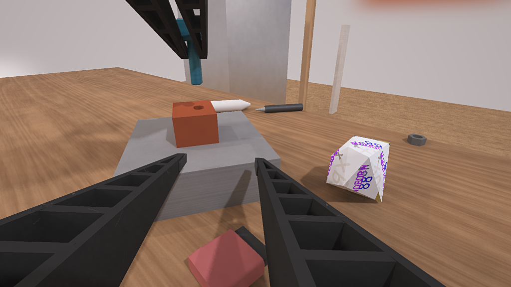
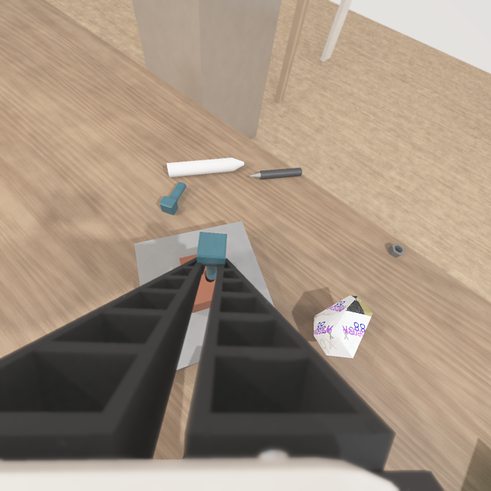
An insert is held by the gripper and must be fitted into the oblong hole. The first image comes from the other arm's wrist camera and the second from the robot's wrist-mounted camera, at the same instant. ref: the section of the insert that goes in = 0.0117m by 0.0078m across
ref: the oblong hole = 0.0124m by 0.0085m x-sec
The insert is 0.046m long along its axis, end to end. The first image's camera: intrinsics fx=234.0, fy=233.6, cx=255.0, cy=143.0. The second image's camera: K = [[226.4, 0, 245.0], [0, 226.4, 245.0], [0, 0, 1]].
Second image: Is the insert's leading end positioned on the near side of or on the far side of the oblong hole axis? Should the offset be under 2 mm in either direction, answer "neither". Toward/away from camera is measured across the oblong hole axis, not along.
near side

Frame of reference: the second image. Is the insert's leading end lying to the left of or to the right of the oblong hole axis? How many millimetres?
right, 1.8 mm

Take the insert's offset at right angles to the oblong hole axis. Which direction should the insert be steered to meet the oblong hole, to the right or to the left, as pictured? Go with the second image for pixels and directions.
It should be steered to the left.

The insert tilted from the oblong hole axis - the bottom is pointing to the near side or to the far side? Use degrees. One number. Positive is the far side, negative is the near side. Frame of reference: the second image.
0

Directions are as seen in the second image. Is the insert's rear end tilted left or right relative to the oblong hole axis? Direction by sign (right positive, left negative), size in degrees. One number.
0

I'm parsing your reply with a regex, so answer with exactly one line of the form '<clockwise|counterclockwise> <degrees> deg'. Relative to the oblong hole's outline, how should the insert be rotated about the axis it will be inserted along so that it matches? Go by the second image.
counterclockwise 20 deg

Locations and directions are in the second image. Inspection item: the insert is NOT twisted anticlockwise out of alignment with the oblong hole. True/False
True
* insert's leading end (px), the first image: (197, 84)
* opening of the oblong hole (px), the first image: (198, 107)
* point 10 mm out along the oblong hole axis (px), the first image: (197, 95)
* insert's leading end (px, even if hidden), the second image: (212, 272)
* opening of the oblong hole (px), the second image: (209, 275)
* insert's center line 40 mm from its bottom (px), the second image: (212, 248)
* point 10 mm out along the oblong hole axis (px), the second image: (209, 271)
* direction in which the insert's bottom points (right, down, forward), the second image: [-0.13, 0.47, 0.87]
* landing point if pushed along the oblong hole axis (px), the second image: (212, 281)
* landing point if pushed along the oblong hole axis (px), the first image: (199, 109)
